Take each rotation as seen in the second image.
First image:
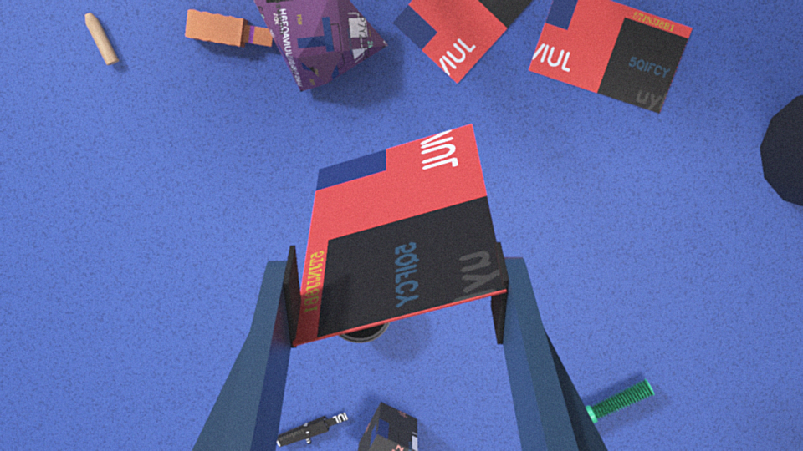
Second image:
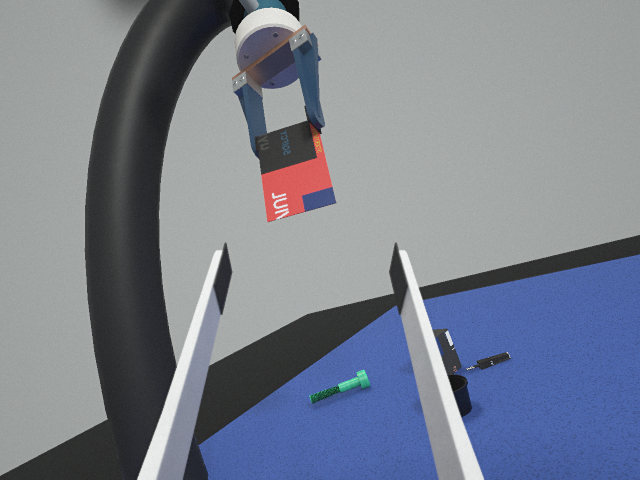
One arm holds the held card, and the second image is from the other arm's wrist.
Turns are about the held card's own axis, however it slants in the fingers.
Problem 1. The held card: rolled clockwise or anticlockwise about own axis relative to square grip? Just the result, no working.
clockwise
